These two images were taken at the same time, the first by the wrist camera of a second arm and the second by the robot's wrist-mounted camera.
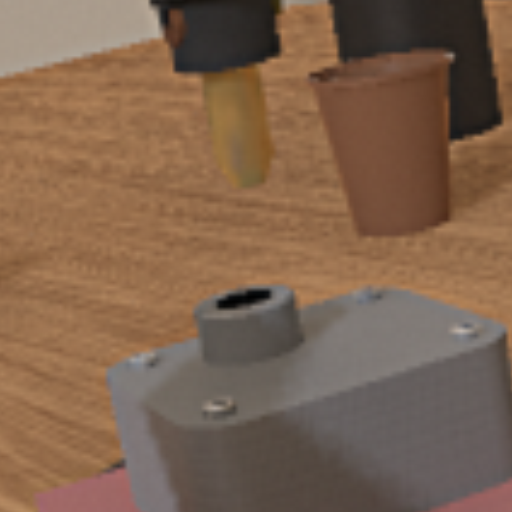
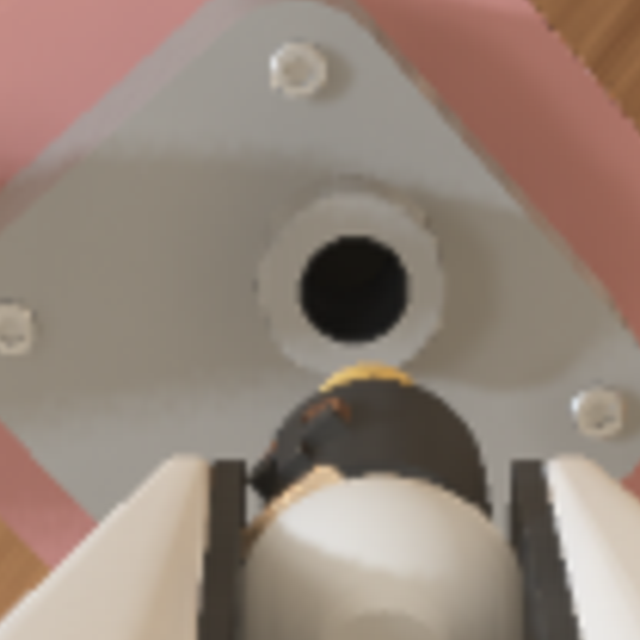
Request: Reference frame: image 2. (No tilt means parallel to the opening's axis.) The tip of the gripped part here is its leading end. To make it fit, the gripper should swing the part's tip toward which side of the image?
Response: Left
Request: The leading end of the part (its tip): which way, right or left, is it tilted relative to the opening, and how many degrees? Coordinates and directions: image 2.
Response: Right, 4°
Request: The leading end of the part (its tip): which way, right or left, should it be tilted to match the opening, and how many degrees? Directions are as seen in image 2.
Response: Left, 4°
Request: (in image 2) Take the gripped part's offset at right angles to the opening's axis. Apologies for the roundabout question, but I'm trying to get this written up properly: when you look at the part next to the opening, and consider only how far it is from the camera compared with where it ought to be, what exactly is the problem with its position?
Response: It's too far from the camera
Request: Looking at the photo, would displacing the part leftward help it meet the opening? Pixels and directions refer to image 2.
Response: No
